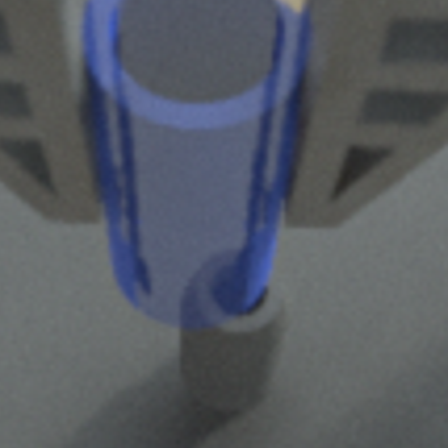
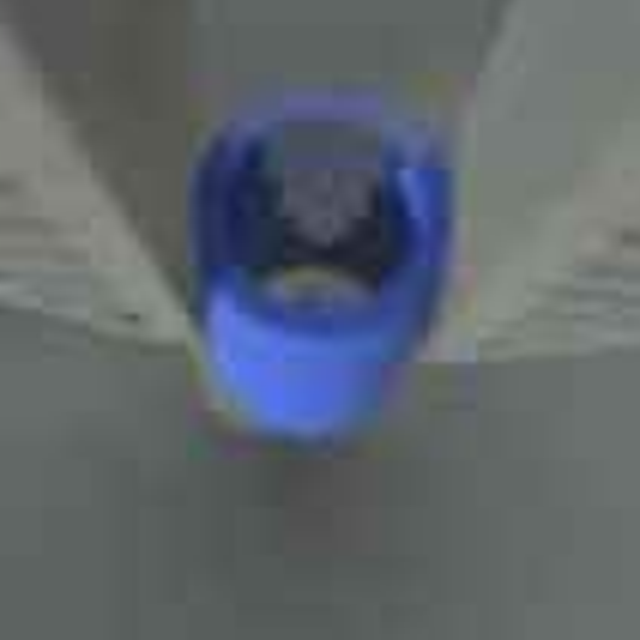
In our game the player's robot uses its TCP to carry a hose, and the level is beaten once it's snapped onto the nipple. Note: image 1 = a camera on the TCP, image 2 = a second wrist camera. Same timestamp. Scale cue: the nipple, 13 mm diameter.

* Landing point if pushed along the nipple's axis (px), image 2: (312, 350)
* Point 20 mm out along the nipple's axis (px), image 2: (254, 273)
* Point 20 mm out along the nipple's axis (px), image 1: (247, 213)
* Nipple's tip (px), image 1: (238, 289)
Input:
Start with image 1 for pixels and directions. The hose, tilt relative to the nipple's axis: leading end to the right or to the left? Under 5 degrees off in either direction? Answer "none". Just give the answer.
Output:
none
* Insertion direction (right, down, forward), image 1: [-0.01, 0.44, 0.90]
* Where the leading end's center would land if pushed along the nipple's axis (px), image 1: (191, 270)
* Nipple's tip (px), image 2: (257, 323)
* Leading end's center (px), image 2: (313, 340)
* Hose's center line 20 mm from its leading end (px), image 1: (193, 171)
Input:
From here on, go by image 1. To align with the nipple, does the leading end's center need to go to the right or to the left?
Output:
Right
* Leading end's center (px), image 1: (191, 254)
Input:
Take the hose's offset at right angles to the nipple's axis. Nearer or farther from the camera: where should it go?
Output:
nearer
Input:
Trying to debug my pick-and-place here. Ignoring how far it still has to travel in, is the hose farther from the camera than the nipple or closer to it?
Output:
Farther
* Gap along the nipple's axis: 0.0046 m
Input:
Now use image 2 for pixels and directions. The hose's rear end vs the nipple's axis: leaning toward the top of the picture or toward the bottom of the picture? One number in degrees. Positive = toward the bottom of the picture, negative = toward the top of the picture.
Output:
0
